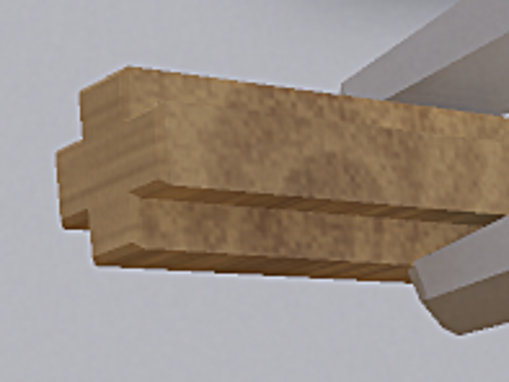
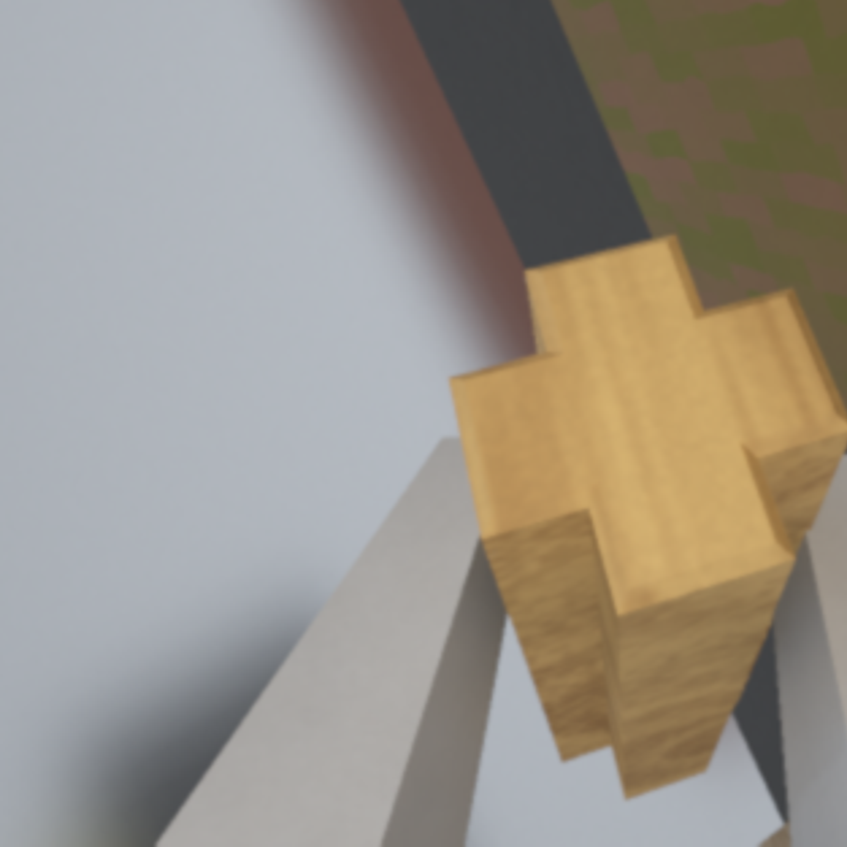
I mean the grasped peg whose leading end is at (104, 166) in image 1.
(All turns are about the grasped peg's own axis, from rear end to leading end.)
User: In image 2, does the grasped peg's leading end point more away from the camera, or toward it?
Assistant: away

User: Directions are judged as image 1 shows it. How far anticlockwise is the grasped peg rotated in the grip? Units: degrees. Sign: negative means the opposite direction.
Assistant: -19
